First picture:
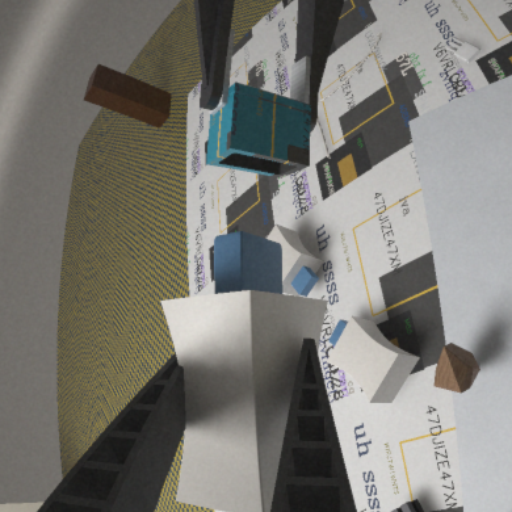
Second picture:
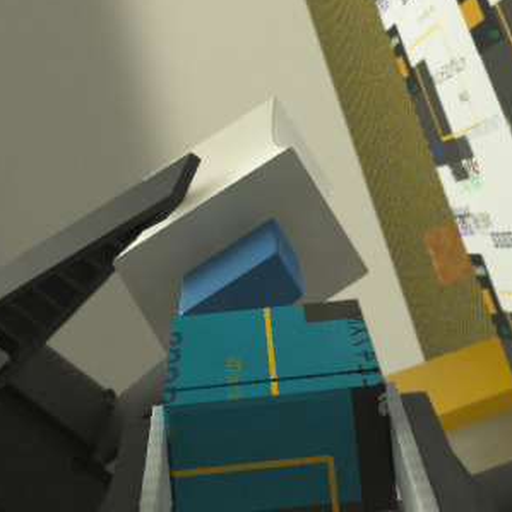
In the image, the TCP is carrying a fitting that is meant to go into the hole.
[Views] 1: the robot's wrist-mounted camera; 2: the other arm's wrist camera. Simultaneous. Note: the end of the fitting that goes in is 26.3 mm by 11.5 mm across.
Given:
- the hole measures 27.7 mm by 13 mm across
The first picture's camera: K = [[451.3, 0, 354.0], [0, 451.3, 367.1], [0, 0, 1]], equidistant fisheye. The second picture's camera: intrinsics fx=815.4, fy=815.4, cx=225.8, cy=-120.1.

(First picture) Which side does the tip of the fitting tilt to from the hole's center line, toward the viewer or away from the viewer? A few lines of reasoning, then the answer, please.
If it were straight, the fitting would be seen about 80° from end-on
It's seen about 77° from end-on
Its rear end leans 80 - 77 = 3° toward the viewer, so its tip points away from the viewer
Final answer: Away
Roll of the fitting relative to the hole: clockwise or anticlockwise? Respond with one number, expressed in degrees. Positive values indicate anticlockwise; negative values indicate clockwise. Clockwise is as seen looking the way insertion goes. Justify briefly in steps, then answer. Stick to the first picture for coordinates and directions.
Across its tip, its midline runs from (236, 242) to (262, 237)
Matched to the hole, that would run from (242, 242) to (257, 236)
So it's rolled about 26° clockwise
Final answer: -26
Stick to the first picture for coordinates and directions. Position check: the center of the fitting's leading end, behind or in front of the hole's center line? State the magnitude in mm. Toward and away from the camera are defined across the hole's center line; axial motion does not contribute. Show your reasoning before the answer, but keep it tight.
The first picture: tip at (249, 239), hole at (258, 164)
The second picture: tip at (242, 305), hole at (270, 360)
Let g be the gap along the axis, d the offset away from the first picture's camera, and s the offset to the right in the first picture
s ≈ -2.2 mm
In the first picture it looks 26.2 mm out along the axis: 0.94 g + 0.34 d = 26.2
In the second picture it looks 10.8 mm out along the axis: 0.49 g + 0.76 d - 0.44 s = 10.8
Solving: g = 30.2 mm, d = -6.6 mm
Final answer: 6.6 mm in front
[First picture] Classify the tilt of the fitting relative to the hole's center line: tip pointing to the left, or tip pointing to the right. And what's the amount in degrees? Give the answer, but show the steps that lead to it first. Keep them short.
Tip at (249, 239)
50 mm back along its center line: (253, 384)
If it were straight, that would be at (250, 383)
The difference has a component of 3.0 px to the right
At about 2.87 px/mm, that's 3.0 / 2.87 = 1.0 mm
Its rear end leans asin(1.0 / 50) = 1° that way, so its tip points to the left
Final answer: 1° left
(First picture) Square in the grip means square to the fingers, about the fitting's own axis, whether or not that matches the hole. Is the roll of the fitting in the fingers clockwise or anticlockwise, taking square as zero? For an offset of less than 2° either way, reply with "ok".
Anticlockwise
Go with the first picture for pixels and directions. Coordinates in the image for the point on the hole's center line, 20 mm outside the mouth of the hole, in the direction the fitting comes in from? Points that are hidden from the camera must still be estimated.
(256, 215)
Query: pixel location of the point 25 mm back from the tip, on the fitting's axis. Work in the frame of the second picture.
(240, 260)
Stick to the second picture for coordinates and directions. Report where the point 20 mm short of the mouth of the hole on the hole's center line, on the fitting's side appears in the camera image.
(265, 305)
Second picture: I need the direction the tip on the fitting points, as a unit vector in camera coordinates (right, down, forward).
[0.00, -0.07, -1.00]
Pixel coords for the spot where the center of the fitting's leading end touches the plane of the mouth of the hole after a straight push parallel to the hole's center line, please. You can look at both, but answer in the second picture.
(245, 387)
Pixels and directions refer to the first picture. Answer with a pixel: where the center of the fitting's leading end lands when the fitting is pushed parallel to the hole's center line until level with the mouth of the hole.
(252, 158)
